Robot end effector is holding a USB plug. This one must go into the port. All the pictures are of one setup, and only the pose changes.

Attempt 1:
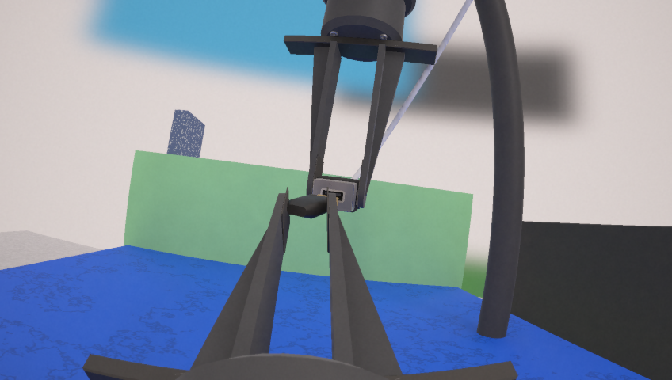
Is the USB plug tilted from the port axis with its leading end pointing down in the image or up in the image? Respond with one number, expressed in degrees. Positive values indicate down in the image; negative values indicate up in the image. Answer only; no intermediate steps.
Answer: -3
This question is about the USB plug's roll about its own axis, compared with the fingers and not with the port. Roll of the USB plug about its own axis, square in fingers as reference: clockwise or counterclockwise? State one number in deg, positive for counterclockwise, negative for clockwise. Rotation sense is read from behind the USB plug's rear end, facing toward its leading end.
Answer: -8
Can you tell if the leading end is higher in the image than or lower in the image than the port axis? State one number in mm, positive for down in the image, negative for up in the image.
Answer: +2
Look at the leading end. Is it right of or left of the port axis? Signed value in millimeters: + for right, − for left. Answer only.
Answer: 0
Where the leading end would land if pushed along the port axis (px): [332, 198]
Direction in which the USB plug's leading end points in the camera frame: [0.33, -0.09, 0.94]

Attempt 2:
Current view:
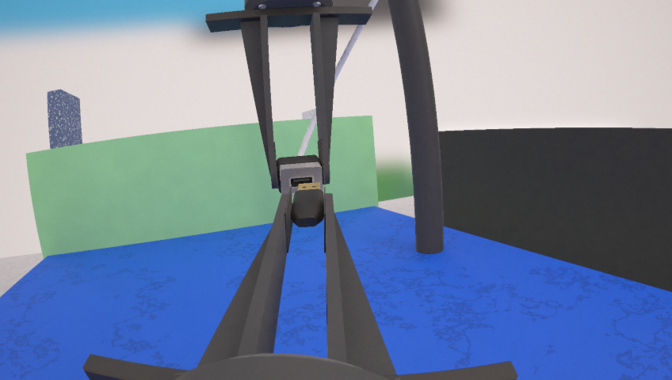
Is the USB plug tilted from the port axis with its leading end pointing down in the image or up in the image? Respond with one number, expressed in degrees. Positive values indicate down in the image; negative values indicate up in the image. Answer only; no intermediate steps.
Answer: -8
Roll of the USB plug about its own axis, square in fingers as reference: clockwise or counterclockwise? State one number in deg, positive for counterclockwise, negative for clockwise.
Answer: +4
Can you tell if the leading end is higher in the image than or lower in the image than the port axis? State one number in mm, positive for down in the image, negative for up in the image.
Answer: 0
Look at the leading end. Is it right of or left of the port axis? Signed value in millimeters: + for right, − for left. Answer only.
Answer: +4
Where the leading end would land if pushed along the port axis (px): [308, 182]
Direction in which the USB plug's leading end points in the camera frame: [-0.03, -0.40, 0.92]

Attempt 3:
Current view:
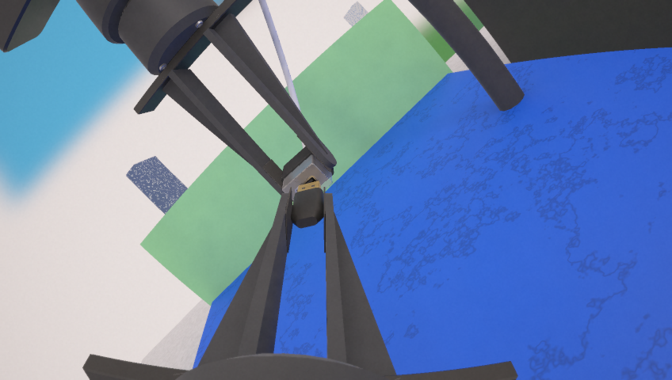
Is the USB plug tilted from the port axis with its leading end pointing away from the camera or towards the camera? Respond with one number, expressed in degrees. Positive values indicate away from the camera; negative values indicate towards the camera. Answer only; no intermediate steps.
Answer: +4
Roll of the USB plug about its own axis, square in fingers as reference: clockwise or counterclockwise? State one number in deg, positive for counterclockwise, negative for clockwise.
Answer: +15
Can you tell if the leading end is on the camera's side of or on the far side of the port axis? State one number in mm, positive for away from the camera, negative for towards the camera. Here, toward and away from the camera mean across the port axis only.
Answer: -1
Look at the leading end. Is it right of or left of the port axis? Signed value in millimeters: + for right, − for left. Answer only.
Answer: +1
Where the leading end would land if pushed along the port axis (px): [309, 184]
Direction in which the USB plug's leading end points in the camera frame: [-0.03, -0.40, 0.92]

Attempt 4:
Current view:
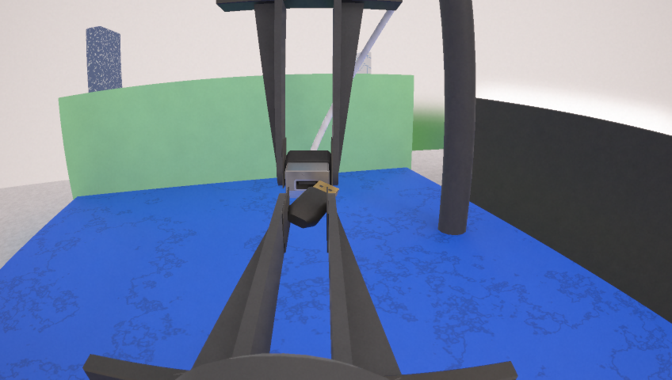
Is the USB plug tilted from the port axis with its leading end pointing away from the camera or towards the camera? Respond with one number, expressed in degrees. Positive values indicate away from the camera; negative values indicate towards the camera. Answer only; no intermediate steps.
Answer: +1
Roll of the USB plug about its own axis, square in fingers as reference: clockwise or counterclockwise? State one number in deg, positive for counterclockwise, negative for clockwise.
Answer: -16
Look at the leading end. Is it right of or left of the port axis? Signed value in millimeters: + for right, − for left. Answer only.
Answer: +12
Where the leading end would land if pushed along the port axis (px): [328, 185]
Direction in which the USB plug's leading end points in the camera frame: [0.33, -0.37, 0.87]

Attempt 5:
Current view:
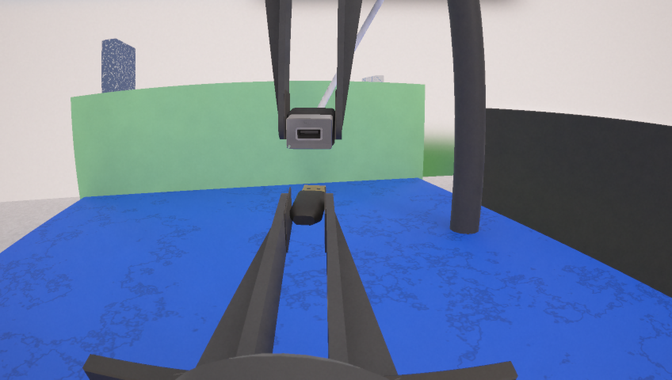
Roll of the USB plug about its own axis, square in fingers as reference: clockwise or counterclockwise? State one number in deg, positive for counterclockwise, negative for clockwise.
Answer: 0
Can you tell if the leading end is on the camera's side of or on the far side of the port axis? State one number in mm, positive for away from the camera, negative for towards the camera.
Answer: +29
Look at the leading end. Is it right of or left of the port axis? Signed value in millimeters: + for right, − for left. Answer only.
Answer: +10
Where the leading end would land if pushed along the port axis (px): [315, 187]
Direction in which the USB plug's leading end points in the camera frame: [0.07, -0.35, 0.94]

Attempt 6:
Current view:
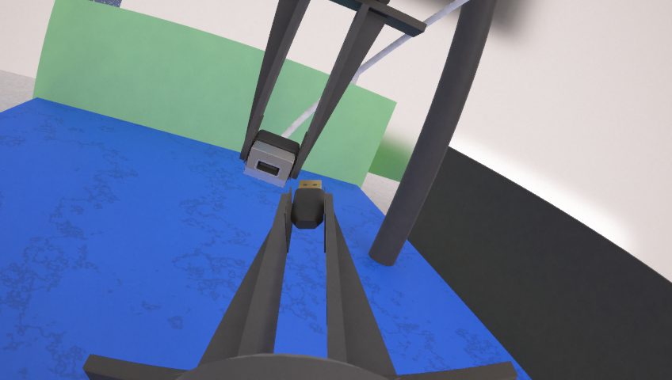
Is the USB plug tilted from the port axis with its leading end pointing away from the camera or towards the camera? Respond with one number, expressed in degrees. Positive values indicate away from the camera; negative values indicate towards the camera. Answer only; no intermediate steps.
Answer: -3
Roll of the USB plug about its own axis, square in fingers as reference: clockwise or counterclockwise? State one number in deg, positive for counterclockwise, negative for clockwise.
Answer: 0
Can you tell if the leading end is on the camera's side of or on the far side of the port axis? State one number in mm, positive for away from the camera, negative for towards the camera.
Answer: +2
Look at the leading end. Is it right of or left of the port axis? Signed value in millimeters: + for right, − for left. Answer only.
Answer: +25
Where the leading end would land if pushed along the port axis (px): [310, 182]
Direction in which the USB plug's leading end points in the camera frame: [-0.01, -0.47, 0.88]

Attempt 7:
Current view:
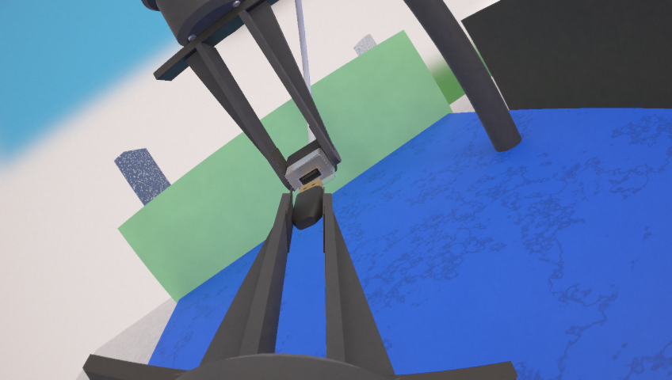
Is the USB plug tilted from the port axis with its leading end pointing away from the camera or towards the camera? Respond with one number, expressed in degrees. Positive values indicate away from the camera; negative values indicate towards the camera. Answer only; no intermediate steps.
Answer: -2
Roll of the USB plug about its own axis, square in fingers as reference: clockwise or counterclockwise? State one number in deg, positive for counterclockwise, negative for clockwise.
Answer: +27
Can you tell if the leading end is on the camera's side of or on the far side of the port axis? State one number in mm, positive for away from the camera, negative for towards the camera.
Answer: +2
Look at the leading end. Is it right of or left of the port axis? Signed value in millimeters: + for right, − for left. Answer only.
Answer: +1
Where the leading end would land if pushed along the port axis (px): [312, 180]
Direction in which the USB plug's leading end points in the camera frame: [0.01, -0.43, 0.90]
